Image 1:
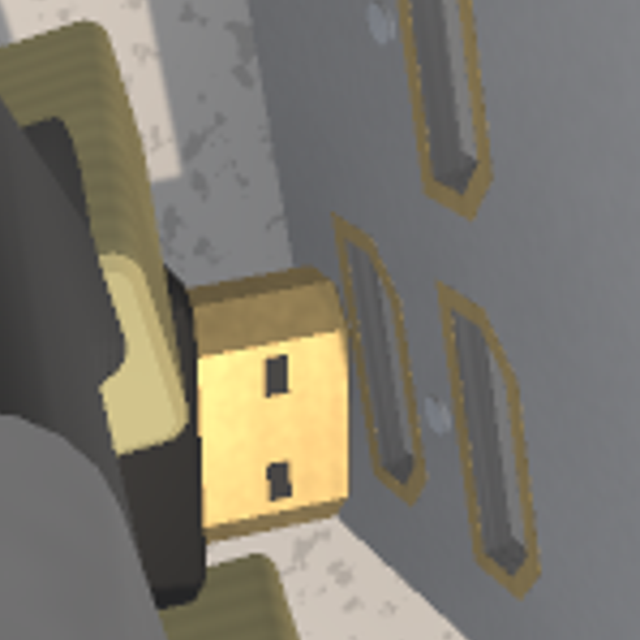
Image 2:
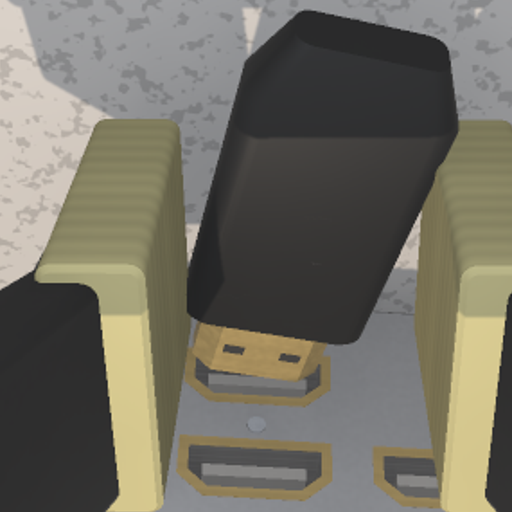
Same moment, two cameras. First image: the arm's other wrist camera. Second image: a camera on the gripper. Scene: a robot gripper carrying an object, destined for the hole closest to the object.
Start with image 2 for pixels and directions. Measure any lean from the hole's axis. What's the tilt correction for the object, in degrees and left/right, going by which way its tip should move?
8° right
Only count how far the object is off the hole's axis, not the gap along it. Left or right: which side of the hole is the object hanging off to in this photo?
left
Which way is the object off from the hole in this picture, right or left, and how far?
Left, 0.7 mm
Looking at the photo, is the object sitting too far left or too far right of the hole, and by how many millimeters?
Too far left, 0.7 mm
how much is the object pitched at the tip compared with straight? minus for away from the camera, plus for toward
+2°
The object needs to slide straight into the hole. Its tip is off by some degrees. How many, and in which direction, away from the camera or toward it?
2 degrees, toward the camera.
